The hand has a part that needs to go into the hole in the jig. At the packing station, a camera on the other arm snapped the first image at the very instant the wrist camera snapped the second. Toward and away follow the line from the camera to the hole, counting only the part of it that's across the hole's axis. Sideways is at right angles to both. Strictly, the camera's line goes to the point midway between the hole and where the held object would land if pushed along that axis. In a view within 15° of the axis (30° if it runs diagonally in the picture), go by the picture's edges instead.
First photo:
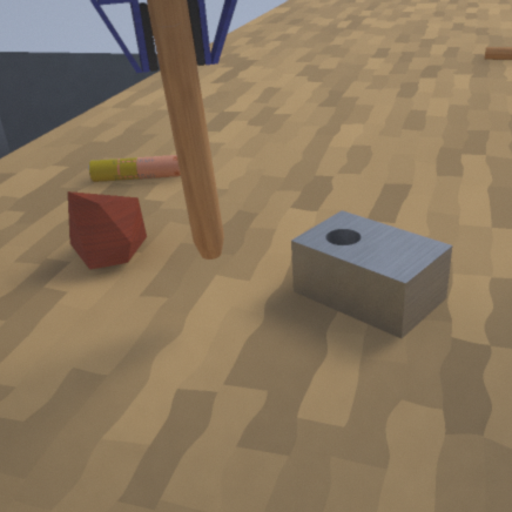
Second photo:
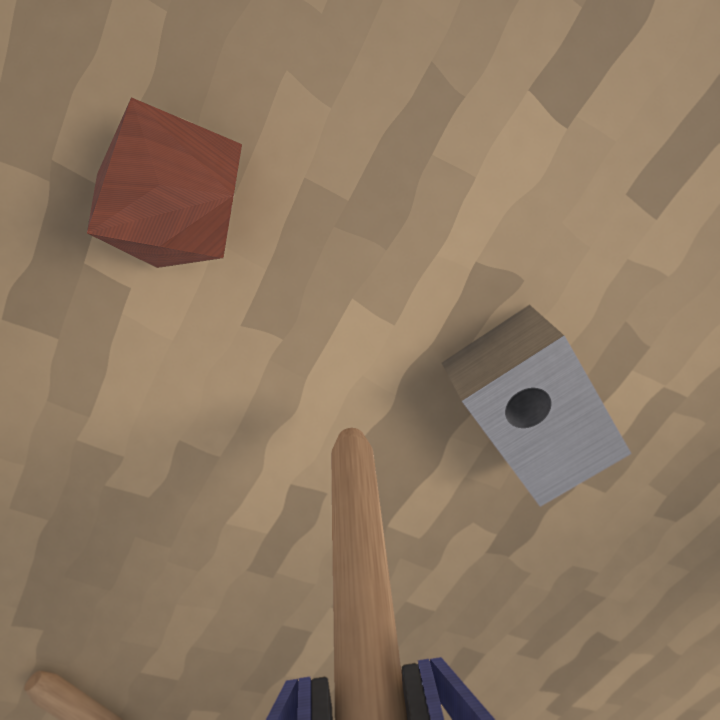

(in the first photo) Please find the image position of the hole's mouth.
(343, 237)

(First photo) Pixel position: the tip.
(211, 254)

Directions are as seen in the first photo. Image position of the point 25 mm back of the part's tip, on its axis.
(198, 180)

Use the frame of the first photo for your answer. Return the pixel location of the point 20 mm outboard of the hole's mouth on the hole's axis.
(343, 180)

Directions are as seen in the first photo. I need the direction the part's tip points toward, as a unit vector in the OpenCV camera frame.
[0.08, 0.82, 0.57]

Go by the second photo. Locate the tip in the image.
(351, 438)

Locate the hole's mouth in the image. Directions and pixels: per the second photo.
(528, 408)

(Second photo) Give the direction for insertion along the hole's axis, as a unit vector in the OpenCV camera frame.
[-0.11, -0.44, 0.89]

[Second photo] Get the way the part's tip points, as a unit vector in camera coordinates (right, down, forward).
[-0.07, -0.48, 0.88]

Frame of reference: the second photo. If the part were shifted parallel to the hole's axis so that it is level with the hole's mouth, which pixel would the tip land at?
(350, 431)

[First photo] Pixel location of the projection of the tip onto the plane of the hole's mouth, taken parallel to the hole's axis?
(212, 262)

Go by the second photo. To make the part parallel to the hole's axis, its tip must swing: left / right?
left

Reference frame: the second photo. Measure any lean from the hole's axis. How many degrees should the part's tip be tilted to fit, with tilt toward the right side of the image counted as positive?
-3°

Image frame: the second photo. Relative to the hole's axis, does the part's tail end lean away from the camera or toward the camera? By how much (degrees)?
1° away

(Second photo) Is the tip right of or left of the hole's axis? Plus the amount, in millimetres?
42 mm left

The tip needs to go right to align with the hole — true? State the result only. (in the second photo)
yes

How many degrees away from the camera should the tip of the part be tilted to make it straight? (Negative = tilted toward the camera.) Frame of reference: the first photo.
-2°
